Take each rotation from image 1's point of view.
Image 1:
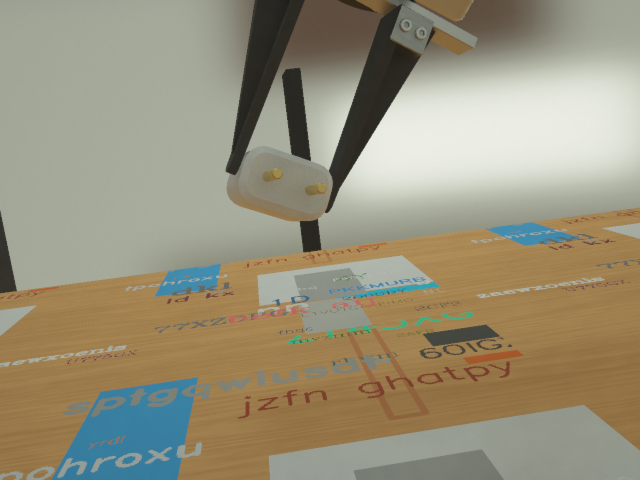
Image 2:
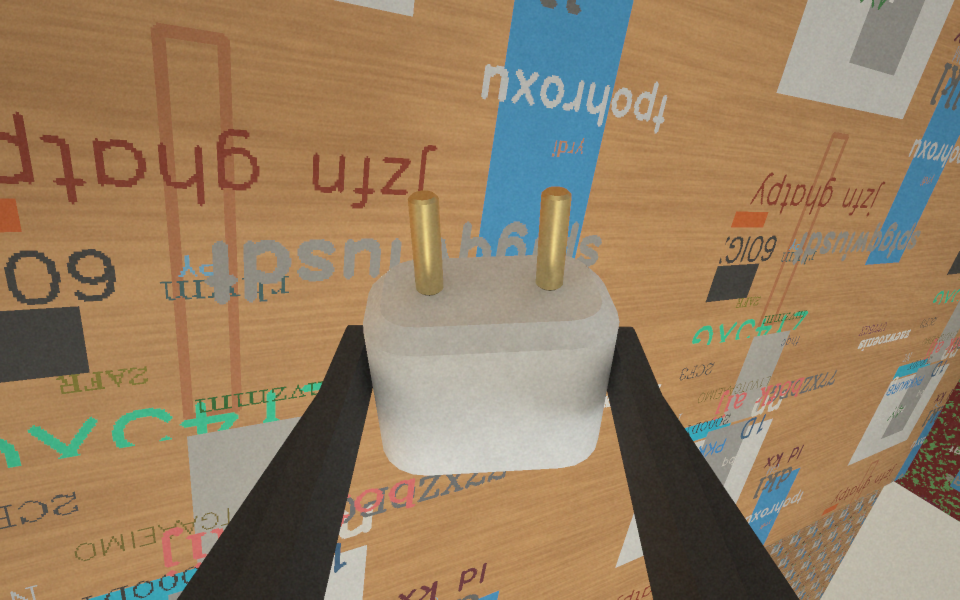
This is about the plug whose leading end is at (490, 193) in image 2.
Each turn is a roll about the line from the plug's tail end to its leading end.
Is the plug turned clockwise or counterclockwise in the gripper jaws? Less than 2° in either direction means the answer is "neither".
Counterclockwise
